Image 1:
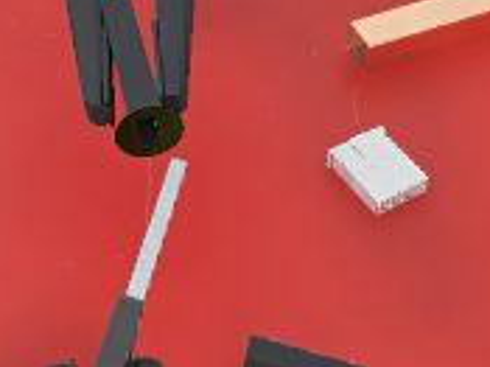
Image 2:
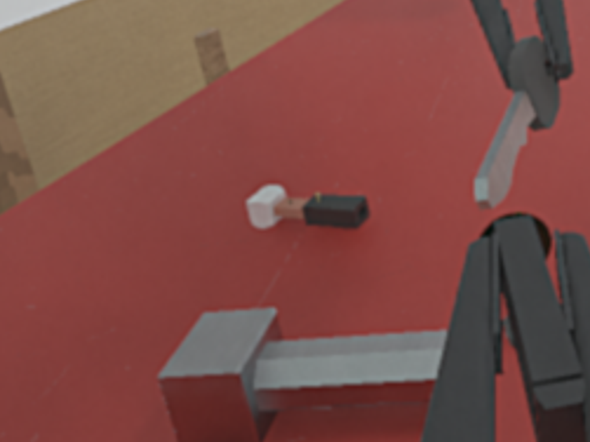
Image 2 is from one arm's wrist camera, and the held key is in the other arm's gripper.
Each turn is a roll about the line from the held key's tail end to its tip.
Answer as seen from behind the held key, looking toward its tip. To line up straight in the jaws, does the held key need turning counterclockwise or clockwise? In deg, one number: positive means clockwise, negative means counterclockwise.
-9
